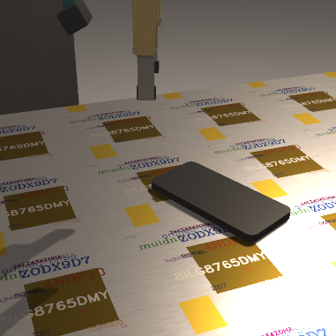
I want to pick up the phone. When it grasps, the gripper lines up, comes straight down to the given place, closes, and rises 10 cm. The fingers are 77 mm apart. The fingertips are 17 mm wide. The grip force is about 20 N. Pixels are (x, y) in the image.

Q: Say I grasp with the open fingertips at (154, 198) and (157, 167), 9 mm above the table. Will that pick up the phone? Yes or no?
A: No
